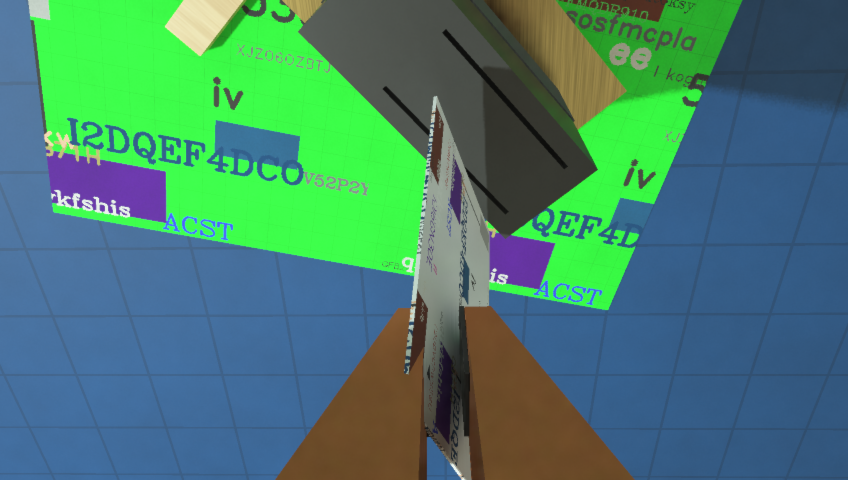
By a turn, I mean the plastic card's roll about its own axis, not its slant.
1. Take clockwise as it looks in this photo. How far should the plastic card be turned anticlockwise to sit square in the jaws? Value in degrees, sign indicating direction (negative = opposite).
-17
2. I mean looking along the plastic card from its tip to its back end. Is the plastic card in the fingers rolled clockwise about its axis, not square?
yes
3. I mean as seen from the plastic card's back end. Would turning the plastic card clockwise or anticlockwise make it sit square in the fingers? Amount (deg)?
clockwise, 17°
